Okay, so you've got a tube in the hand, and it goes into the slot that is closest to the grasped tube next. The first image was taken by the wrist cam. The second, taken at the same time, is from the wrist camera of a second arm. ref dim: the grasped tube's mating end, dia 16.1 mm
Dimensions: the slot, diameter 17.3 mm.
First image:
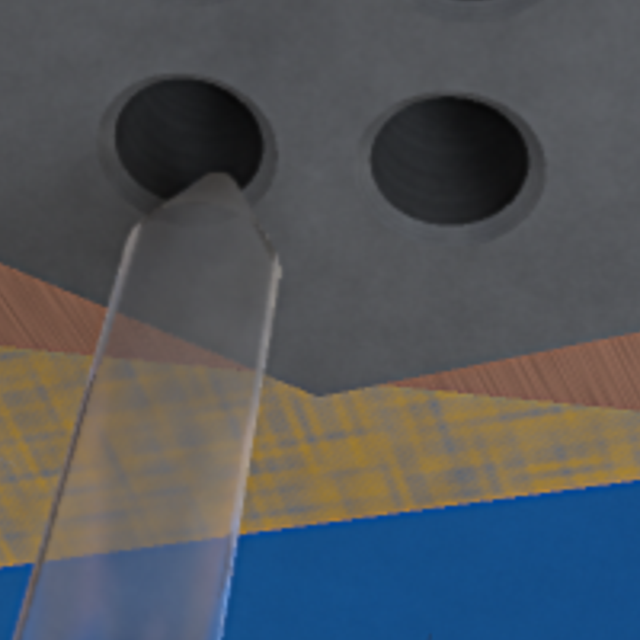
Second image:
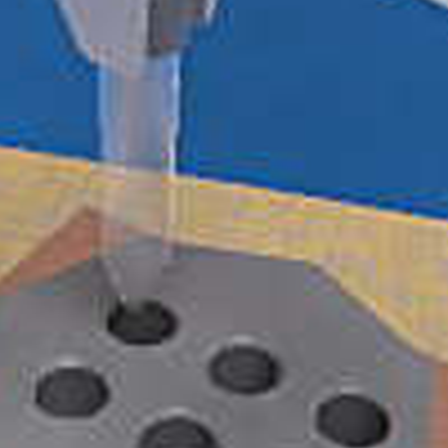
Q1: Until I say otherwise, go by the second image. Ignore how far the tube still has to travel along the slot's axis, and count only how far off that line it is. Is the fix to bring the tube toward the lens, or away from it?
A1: Away from the lens, 4 mm.
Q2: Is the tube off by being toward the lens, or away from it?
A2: Toward the lens, 4 mm.
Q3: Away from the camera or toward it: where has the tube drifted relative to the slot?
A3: Toward it
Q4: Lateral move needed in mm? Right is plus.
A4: 2 mm
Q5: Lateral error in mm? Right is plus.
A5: -2 mm
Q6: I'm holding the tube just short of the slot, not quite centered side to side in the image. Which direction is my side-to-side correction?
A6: Rightward.
